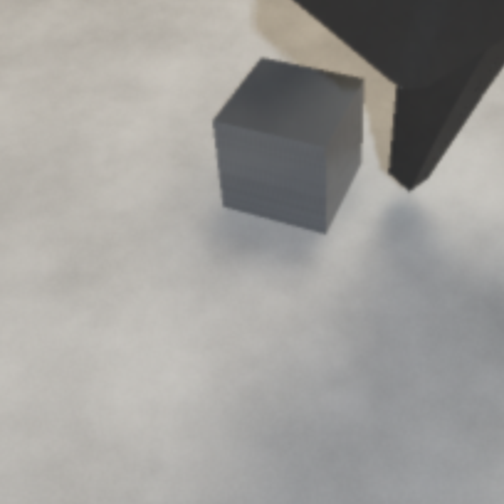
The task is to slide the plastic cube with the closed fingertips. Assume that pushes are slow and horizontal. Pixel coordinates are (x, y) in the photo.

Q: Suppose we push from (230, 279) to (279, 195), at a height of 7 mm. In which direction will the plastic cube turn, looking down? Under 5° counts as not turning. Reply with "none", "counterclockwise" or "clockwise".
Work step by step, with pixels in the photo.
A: In the photo, it goes mostly up.
The center of mass is at (292, 143). Projected to the push's height, it's at (293, 171).
The push's line passes through the center of mass.
Pushing up, through the center of mass, slides it with almost no turn.
Answer: none
